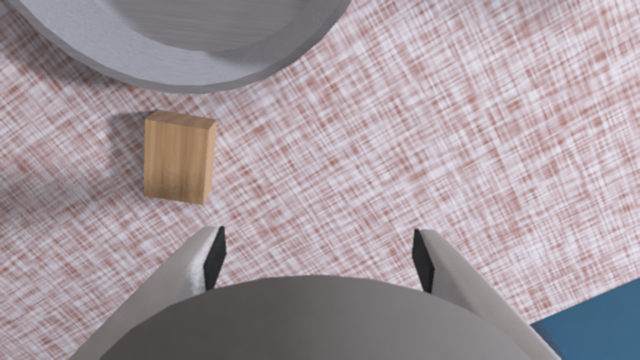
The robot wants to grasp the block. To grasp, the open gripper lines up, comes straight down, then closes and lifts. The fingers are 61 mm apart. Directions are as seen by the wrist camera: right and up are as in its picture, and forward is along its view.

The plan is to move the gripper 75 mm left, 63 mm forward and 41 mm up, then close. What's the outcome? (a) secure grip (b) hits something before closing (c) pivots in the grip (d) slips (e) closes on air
a

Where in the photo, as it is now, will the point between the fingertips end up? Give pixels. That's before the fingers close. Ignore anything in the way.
(160, 134)
